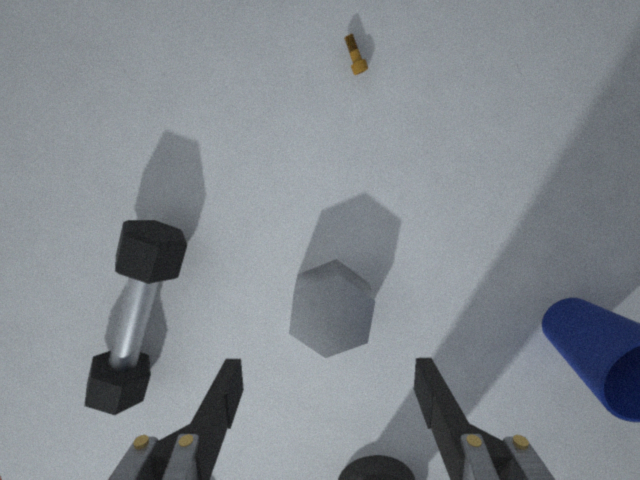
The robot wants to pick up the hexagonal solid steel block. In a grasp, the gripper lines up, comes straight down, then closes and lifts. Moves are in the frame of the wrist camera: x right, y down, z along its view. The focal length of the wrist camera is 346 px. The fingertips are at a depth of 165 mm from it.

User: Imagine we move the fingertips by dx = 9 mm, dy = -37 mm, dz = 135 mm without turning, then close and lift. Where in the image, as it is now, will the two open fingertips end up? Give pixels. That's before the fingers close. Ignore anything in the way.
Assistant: (288, 271) and (382, 270)

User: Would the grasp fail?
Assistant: Yes.

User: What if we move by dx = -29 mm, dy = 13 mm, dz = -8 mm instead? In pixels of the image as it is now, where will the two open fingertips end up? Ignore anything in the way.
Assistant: (175, 409) and (354, 408)

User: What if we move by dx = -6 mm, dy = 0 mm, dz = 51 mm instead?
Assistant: (251, 343) and (382, 342)

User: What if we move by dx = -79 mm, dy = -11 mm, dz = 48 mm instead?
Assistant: (132, 326) and (264, 326)

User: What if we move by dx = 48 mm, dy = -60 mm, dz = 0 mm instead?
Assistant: (343, 250) and (516, 248)

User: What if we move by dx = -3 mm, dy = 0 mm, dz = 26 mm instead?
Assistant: (248, 355) and (396, 355)

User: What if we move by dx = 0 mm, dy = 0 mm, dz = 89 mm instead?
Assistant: (269, 327) and (381, 326)

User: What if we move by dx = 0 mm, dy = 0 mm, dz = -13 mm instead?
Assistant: (236, 385) and (422, 384)

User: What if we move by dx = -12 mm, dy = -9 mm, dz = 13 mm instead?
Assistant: (224, 347) and (383, 346)
